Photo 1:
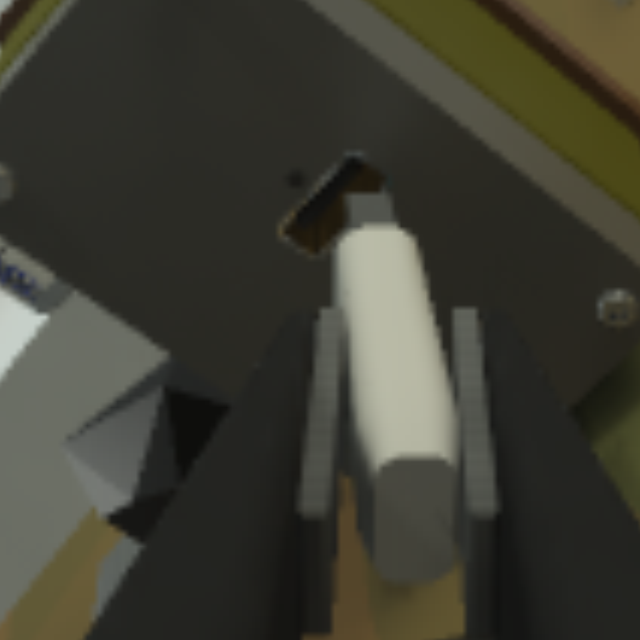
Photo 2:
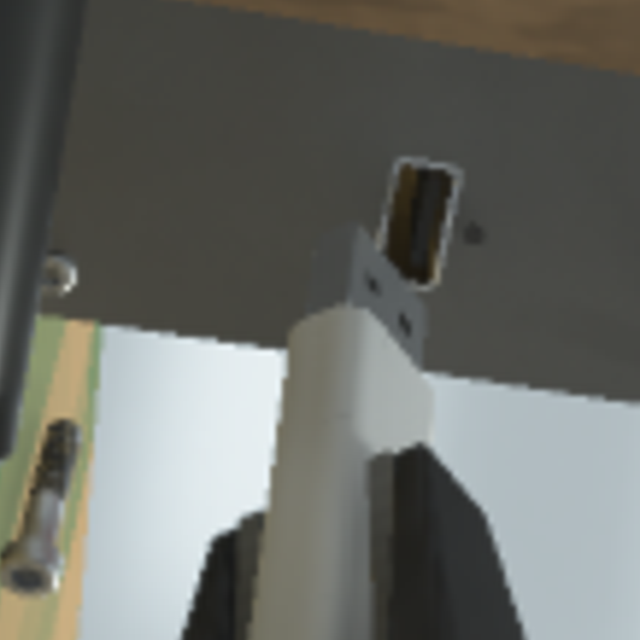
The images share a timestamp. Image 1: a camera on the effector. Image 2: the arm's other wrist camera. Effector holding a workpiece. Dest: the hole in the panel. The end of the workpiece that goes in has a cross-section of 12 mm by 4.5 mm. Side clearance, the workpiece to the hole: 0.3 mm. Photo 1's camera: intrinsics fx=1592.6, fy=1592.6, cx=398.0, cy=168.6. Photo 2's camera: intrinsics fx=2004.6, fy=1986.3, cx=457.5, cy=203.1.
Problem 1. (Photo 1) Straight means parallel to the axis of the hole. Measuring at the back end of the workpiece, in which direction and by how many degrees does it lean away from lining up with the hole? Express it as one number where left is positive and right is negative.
-4°

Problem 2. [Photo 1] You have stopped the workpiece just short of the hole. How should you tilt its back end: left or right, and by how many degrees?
Left, 4°

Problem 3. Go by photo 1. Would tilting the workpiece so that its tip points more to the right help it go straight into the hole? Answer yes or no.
yes

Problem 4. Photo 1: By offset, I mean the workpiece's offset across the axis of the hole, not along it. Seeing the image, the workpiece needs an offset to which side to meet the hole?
The left

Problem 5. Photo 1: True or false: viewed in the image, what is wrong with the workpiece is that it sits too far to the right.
True

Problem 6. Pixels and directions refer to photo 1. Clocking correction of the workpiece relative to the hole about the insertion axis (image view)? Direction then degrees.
CW 41 deg

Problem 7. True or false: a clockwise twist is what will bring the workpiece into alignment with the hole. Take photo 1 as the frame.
True

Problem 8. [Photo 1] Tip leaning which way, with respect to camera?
Away from the camera.

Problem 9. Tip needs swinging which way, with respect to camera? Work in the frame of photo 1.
Toward the camera.
